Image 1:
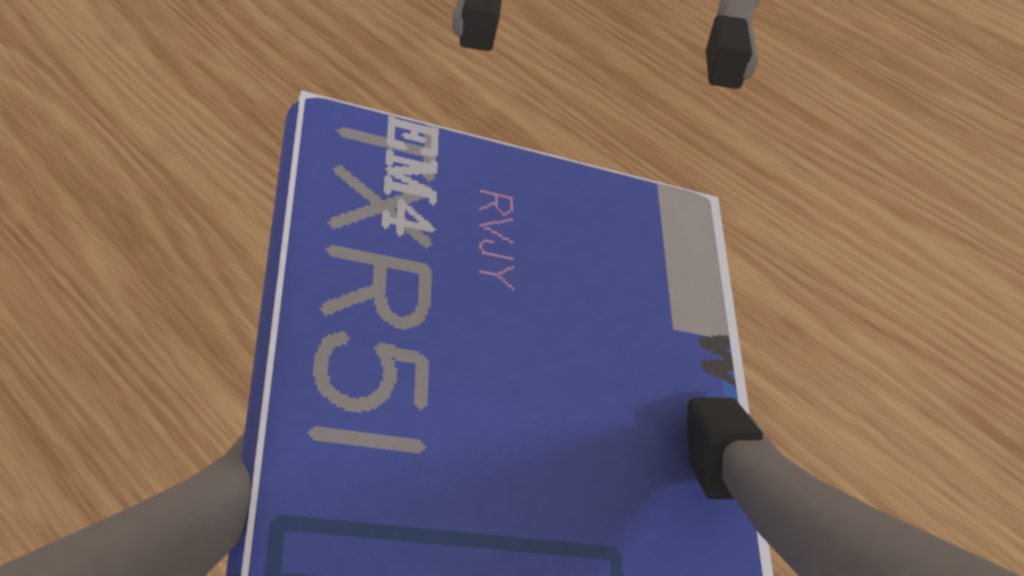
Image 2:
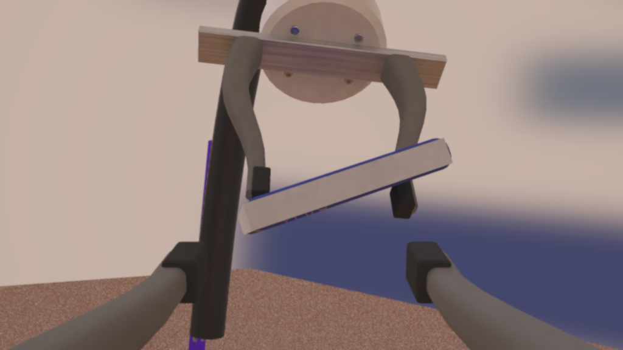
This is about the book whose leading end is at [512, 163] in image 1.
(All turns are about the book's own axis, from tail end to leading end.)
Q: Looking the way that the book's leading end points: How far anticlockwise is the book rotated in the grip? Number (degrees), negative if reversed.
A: -23
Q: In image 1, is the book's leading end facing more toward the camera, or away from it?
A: Away
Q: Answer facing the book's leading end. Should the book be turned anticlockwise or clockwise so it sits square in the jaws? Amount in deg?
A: 23° clockwise
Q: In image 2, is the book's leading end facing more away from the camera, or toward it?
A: Toward
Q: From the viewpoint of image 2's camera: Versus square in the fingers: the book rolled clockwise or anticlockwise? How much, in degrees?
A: 23° anticlockwise
